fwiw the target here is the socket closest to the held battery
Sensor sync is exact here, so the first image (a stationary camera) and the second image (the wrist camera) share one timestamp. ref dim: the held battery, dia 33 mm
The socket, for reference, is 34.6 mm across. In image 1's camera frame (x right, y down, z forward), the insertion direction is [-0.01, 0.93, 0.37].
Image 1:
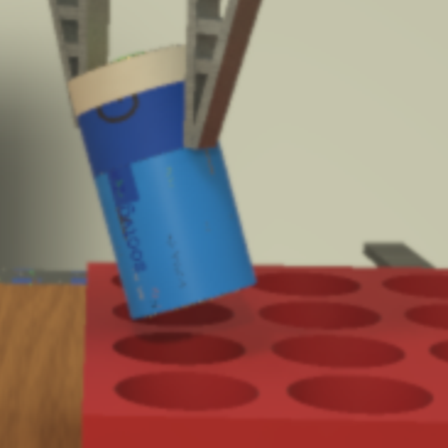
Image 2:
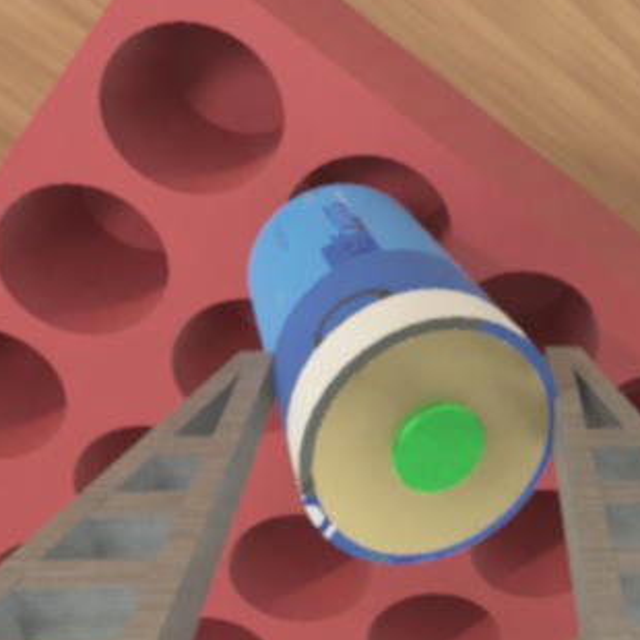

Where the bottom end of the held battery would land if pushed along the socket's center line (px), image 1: [192, 350]
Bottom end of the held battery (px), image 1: [194, 302]
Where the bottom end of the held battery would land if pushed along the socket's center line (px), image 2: [348, 239]
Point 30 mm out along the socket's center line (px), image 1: [183, 231]

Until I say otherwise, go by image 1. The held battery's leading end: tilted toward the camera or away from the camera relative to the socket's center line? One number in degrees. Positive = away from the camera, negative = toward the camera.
-11

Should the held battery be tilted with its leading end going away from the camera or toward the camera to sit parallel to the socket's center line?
Away
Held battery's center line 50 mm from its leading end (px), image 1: [142, 107]
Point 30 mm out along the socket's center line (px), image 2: [346, 311]

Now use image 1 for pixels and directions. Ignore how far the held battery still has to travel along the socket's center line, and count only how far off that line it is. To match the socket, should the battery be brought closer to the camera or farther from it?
Farther

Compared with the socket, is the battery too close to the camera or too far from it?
Too close
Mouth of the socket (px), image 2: [367, 234]

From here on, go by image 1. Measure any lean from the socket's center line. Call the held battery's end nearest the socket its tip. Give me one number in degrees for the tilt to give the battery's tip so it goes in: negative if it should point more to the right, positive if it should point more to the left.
+18°

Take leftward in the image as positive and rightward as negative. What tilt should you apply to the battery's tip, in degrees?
18°
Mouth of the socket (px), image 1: [179, 348]
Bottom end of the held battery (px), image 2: [339, 268]

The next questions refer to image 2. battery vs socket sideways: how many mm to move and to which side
3.3 mm, right

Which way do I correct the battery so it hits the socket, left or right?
right

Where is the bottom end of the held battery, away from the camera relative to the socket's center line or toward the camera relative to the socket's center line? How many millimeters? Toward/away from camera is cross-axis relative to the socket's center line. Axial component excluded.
Away, 2.2 mm

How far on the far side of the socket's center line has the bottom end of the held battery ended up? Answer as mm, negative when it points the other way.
2.2

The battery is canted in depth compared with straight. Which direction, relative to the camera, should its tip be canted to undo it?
Toward the camera

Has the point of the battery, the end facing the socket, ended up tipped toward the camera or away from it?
Away from it
